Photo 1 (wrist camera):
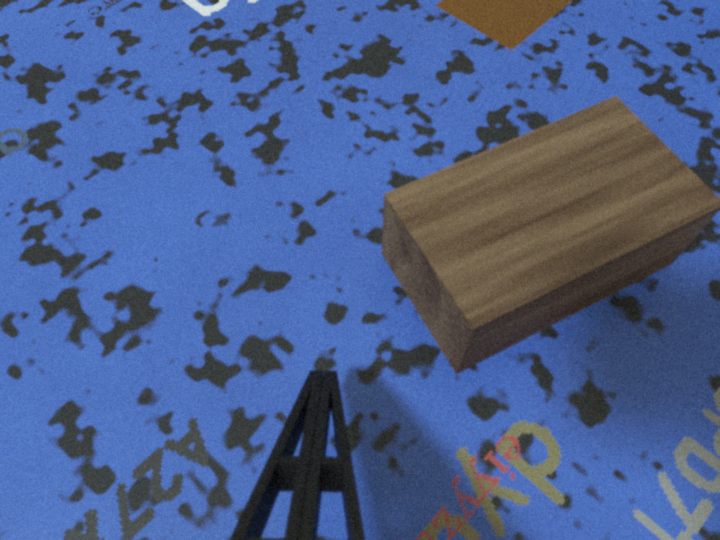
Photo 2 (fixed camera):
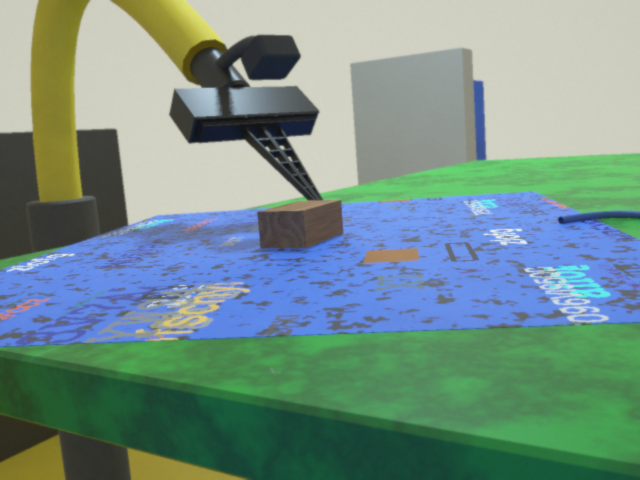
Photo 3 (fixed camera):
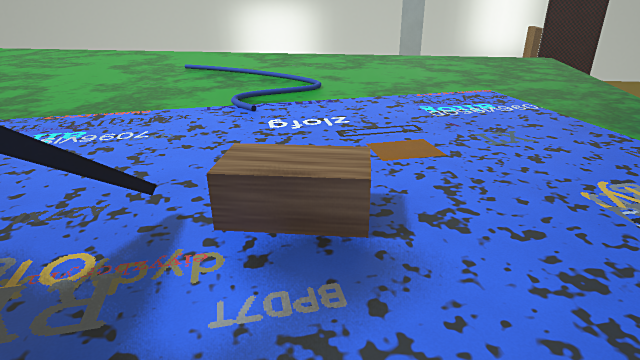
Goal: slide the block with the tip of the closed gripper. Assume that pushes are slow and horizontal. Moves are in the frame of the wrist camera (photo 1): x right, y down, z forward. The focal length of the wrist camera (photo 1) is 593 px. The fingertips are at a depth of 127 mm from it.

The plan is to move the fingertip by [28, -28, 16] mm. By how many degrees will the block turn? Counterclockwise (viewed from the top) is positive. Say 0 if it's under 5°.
-7
